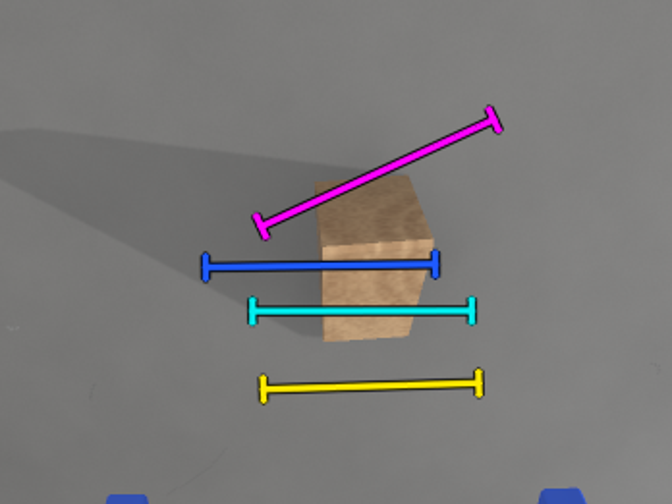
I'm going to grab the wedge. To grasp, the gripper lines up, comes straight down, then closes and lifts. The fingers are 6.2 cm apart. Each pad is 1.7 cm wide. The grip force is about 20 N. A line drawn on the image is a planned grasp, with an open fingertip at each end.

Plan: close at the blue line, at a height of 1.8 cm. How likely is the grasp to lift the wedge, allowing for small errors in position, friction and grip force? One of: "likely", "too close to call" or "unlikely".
likely
